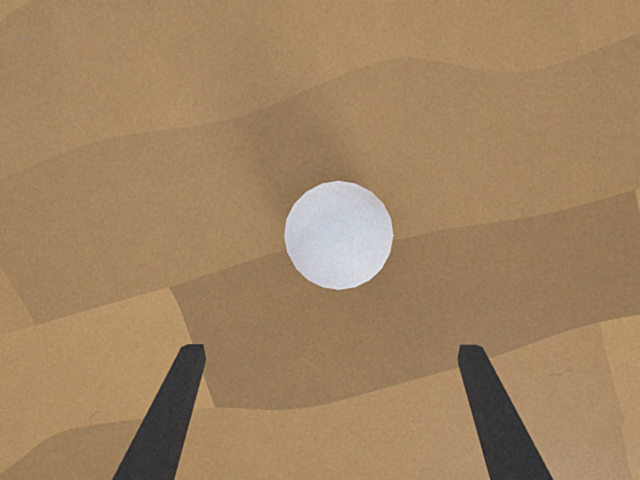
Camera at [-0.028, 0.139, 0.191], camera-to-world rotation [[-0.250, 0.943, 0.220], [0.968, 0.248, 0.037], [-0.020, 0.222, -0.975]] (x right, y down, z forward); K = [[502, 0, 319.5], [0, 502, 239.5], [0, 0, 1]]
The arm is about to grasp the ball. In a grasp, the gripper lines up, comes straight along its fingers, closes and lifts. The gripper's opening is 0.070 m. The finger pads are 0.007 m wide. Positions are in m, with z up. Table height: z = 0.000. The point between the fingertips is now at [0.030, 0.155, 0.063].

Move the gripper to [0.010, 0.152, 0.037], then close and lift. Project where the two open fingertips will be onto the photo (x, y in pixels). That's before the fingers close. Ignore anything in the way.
[226, 256] and [448, 256]

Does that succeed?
No.
